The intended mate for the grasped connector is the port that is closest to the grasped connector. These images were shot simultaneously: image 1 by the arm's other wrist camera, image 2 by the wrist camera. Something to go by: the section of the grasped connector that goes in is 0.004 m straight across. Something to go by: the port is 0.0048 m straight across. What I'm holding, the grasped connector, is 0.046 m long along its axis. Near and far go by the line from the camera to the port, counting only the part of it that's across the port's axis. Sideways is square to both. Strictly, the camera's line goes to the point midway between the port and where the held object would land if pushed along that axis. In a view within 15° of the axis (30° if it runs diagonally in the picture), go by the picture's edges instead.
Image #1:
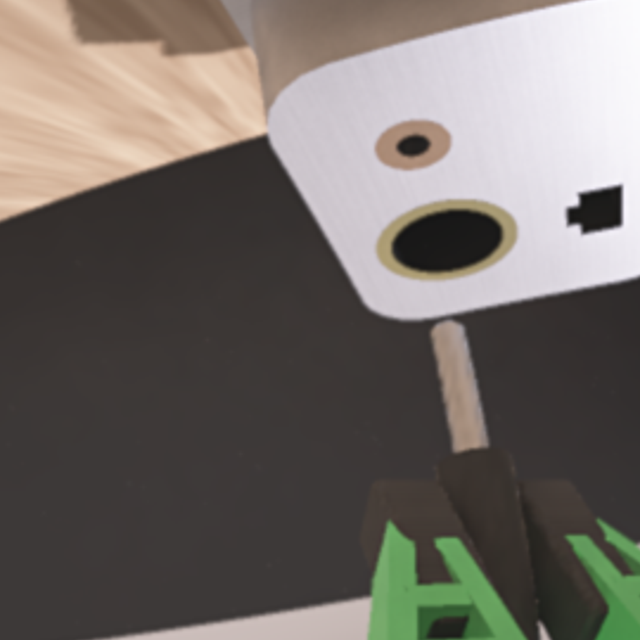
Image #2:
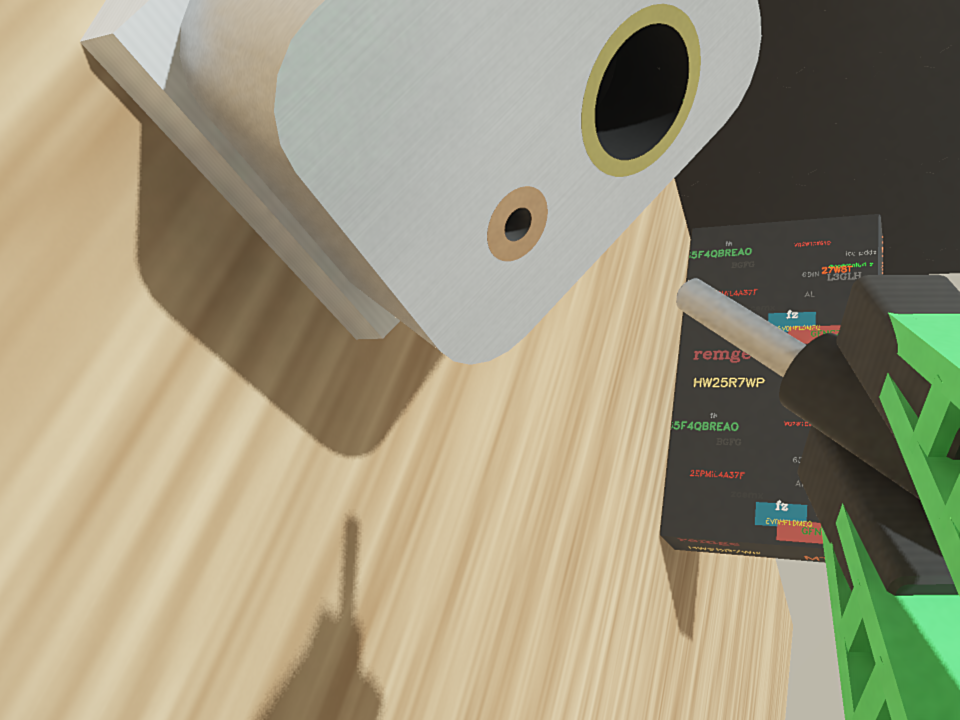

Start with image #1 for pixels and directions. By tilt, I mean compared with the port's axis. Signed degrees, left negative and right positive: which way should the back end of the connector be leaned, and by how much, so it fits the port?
-2°
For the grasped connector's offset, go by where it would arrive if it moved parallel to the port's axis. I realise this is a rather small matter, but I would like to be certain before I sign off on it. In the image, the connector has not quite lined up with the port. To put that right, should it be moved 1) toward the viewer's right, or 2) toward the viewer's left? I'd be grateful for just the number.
1
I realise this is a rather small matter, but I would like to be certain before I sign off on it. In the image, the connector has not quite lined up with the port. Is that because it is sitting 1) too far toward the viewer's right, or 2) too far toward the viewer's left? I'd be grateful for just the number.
2
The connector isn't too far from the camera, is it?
Yes, it is.
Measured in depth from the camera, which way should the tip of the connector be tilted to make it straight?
Toward the camera
